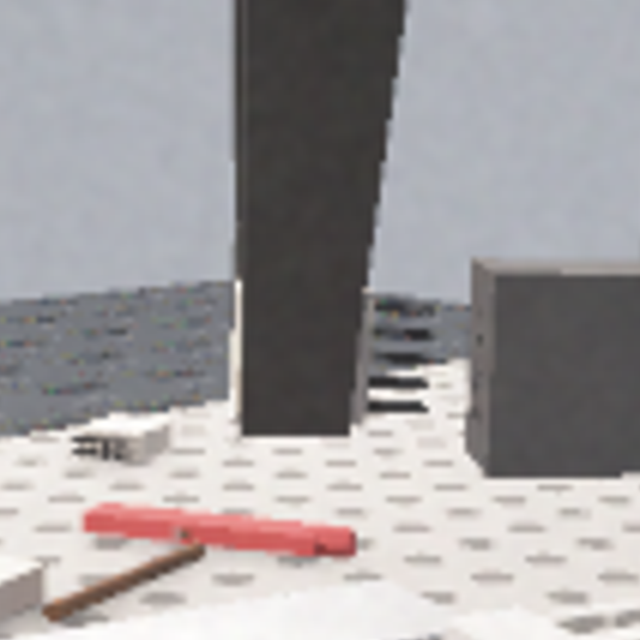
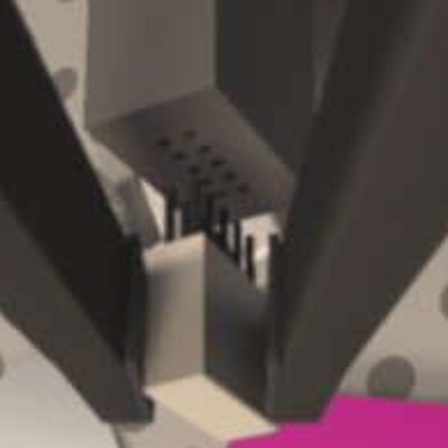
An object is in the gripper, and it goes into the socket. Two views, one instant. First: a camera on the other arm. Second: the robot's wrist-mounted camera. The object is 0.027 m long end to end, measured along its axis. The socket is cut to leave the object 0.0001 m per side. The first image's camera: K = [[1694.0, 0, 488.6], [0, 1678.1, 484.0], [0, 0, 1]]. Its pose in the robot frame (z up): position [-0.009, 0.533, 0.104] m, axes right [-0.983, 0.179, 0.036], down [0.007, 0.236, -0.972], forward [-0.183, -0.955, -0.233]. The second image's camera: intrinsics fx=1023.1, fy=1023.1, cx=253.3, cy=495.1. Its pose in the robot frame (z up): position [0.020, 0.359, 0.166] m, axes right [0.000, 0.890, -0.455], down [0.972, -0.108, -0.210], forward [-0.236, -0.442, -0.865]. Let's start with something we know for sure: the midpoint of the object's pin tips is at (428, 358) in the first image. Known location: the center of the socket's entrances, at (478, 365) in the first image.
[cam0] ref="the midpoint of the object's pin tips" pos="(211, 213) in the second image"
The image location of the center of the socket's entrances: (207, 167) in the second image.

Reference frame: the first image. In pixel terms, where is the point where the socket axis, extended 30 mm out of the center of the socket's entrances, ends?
(265, 364)

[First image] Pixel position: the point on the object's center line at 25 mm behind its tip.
(248, 350)

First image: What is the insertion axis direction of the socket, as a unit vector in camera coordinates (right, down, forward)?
[0.98, -0.01, 0.18]

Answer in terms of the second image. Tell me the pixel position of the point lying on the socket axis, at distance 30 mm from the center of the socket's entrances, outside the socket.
(204, 389)

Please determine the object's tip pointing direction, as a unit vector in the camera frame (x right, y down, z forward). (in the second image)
[-0.02, -0.95, 0.30]

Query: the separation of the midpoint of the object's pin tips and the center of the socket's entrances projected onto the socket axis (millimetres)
7 mm

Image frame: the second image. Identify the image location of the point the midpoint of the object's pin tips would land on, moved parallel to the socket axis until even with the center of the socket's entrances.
(212, 160)

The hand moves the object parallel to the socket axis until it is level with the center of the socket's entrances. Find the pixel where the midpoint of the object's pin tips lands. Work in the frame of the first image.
(480, 359)

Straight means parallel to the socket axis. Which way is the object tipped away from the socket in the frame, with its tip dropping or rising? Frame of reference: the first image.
dropping

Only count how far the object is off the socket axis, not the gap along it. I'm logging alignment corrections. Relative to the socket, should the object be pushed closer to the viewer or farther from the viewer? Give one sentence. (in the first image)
It should be pushed farther from the viewer.

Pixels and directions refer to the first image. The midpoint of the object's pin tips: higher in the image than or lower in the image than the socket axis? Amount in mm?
Higher, 1 mm

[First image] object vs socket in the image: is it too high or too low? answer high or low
high

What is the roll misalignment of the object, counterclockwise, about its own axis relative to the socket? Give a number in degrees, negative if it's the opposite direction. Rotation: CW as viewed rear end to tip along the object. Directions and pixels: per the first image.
-0.2

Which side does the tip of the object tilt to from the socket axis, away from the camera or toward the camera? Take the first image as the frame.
Away

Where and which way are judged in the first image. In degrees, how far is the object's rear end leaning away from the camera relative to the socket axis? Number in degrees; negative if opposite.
-3.1

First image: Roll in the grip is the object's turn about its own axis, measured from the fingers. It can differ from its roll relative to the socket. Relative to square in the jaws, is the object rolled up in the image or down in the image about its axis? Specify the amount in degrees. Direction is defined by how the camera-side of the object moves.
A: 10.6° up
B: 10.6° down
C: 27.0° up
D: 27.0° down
C
